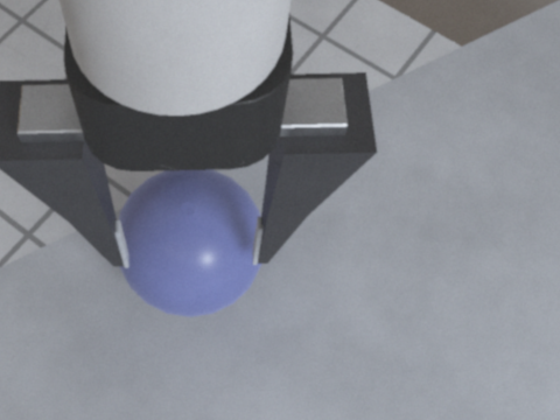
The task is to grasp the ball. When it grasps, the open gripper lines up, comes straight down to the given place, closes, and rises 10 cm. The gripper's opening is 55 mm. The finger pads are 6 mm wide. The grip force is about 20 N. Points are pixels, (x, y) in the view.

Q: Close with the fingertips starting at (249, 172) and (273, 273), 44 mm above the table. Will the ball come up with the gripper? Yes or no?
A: No
